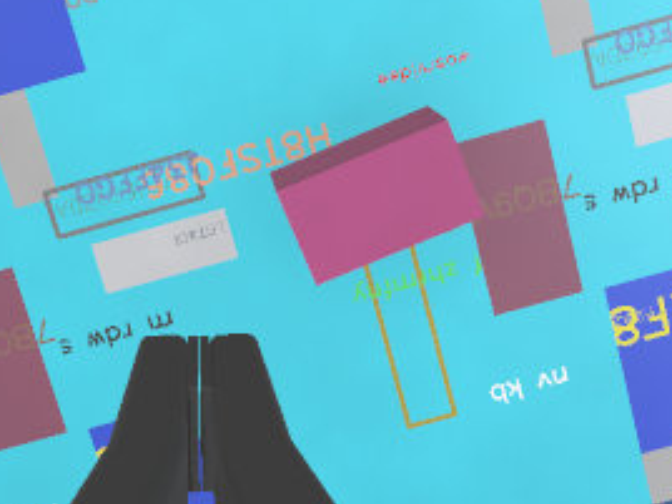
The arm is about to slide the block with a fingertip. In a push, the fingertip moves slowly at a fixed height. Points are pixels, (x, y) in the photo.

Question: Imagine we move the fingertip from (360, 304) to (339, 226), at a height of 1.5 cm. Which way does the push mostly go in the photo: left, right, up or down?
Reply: up

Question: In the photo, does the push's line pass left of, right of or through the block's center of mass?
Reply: Left of it

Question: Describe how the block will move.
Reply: It slides, and turns clockwise by about 25° (seen from above).
